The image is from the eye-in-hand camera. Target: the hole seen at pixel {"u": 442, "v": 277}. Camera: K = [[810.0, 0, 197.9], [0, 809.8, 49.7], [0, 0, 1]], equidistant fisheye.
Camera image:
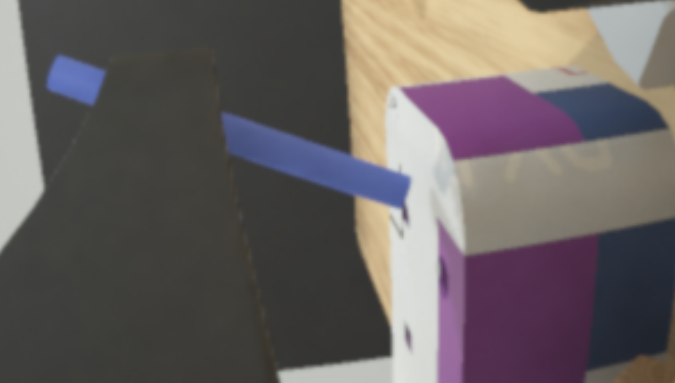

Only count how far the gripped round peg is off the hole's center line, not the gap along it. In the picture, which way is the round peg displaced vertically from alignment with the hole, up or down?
Up
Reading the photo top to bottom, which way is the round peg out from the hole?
Toward the top
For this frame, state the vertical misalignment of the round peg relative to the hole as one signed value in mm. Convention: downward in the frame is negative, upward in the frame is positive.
+12.7 mm
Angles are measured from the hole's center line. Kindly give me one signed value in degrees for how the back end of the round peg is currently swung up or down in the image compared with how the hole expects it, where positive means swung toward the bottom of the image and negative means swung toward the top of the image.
-25°
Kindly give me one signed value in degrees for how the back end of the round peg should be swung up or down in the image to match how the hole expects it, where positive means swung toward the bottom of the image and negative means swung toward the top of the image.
+25°
